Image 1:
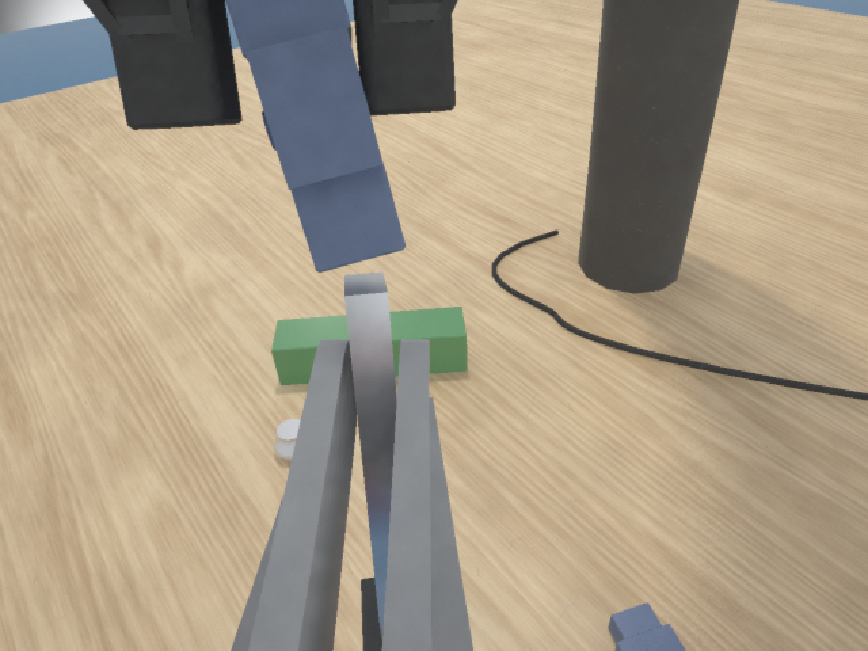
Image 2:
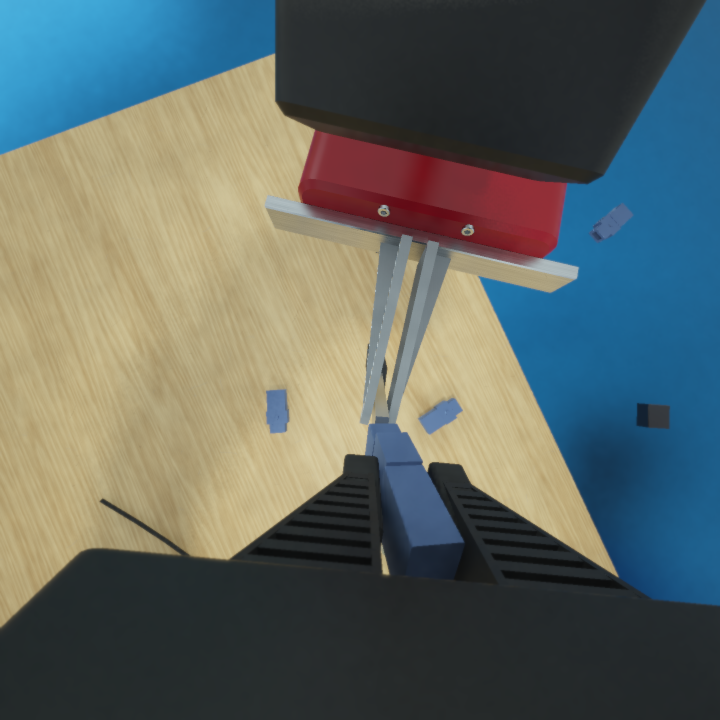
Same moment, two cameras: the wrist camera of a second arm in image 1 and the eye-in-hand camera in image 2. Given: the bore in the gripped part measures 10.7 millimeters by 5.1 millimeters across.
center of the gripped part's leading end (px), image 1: (361, 251)
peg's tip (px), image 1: (364, 283)
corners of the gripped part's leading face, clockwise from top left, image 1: (322, 252), (397, 231), (407, 249), (316, 274)
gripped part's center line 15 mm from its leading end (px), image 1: (325, 127)
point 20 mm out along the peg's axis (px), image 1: (347, 107)
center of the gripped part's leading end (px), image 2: (380, 442)
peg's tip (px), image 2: (380, 429)
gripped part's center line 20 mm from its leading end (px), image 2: (396, 485)
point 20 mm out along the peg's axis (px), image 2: (384, 465)
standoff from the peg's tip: 3 mm
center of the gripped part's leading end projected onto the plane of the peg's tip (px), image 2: (380, 437)
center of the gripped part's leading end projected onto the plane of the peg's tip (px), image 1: (363, 277)

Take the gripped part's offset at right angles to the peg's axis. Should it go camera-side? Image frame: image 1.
Yes.

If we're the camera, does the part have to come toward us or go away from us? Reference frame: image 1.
toward us

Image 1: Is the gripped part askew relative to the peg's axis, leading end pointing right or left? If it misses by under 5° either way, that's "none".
right

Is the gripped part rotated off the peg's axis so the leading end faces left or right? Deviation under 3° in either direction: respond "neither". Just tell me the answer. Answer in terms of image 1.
right

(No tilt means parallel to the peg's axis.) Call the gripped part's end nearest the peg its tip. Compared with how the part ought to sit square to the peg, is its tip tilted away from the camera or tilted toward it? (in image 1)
Toward it

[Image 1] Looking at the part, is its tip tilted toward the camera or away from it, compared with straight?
toward
